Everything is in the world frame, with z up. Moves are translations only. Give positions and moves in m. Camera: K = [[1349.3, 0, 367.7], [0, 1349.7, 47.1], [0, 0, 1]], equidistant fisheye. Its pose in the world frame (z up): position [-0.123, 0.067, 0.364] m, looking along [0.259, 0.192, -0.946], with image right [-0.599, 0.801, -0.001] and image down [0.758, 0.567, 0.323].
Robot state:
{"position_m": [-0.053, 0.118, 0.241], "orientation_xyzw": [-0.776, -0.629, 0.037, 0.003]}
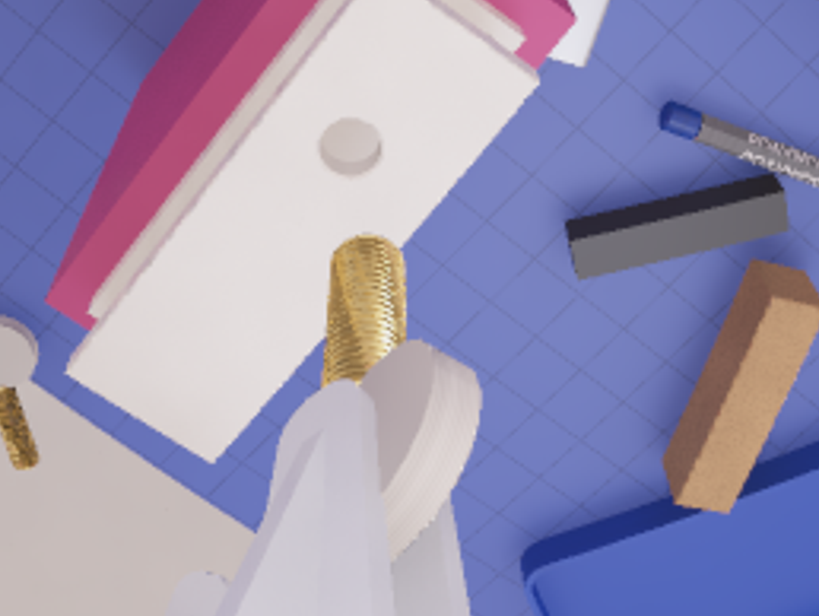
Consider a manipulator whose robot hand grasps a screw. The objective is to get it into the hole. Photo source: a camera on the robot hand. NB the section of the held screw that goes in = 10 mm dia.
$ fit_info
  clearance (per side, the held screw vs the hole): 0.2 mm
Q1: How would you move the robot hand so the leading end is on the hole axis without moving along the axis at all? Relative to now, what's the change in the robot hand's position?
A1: [0.005, 0.000, 0.000]

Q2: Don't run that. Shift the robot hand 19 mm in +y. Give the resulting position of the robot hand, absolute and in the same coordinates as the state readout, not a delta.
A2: [-0.053, 0.137, 0.241]

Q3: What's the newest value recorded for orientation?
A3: [-0.776, -0.629, 0.037, 0.003]
